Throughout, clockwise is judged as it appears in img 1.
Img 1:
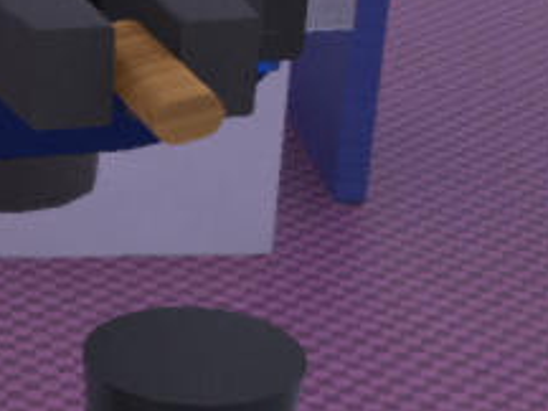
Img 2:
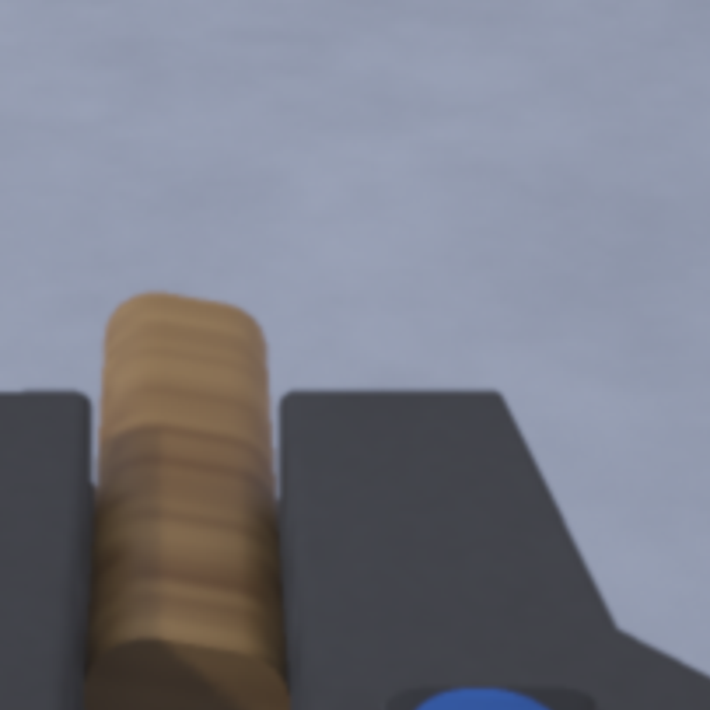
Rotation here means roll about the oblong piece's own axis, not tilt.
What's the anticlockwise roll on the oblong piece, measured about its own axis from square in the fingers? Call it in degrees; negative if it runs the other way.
+11

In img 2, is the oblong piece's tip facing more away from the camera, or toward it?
Away

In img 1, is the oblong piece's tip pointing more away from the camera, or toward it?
Toward
